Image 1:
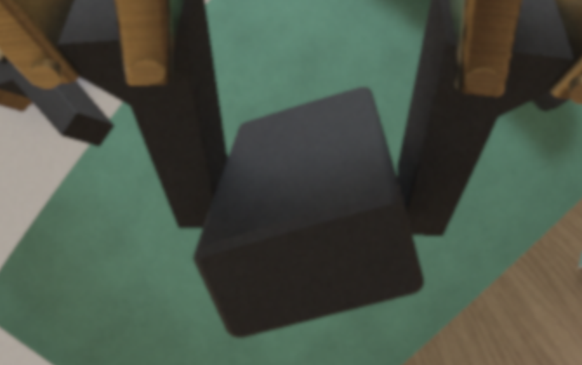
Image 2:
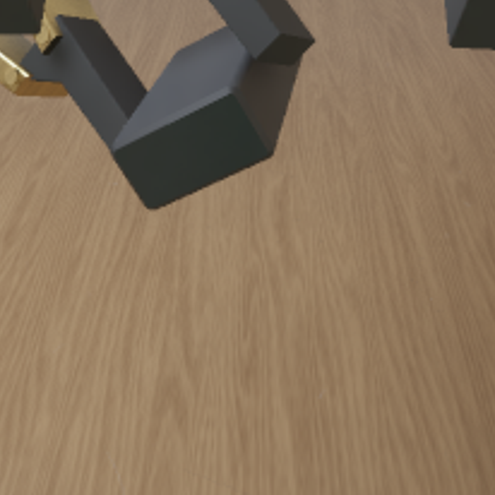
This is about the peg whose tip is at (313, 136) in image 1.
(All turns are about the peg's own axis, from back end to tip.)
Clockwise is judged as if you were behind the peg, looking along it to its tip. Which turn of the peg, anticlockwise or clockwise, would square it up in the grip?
clockwise

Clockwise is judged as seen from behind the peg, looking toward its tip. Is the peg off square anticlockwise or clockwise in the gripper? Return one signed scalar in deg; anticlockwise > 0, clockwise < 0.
19

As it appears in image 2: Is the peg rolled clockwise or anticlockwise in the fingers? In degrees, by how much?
19° clockwise
